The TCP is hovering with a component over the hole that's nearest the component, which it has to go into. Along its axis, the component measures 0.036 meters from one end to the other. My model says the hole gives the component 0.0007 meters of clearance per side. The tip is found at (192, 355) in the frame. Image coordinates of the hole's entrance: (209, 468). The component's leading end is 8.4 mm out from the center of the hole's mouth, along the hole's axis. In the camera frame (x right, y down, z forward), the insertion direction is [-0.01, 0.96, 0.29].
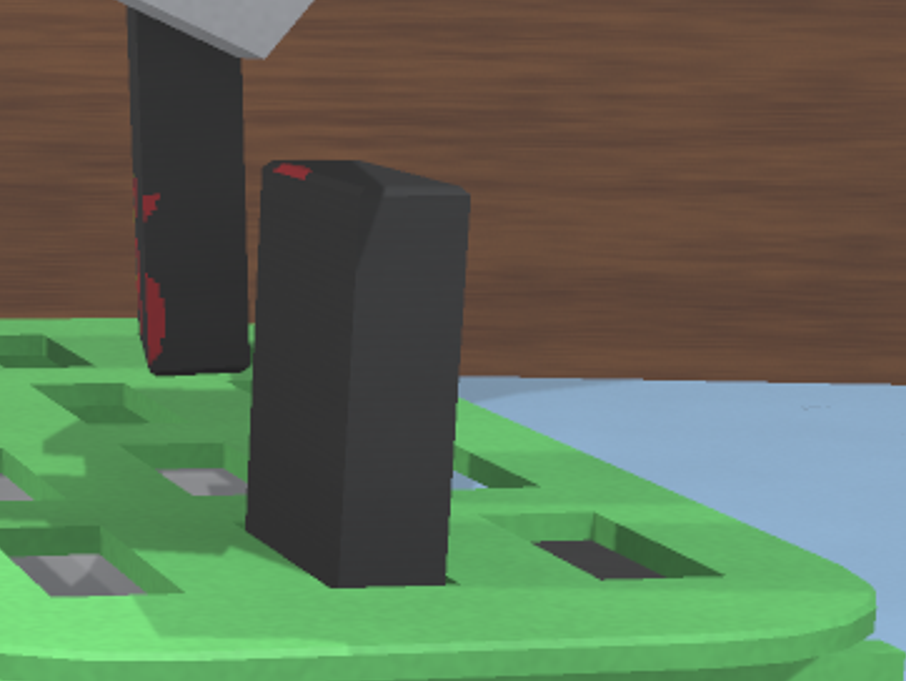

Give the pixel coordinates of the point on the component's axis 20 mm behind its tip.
(182, 54)
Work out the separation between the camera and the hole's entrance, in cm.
21.6 cm
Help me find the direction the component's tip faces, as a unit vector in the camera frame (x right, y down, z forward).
[0.06, 0.96, 0.28]
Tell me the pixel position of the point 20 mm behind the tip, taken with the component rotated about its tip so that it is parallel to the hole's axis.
(204, 54)
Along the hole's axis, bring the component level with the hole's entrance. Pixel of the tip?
(187, 476)
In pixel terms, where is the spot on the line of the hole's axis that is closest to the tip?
(214, 348)
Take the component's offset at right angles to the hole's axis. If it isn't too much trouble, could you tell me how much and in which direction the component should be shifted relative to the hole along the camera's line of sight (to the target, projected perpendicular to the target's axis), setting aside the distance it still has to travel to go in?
3 mm away from the camera
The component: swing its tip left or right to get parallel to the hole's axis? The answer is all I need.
left
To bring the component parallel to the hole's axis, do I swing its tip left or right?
left
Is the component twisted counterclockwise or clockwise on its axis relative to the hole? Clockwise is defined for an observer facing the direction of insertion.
clockwise
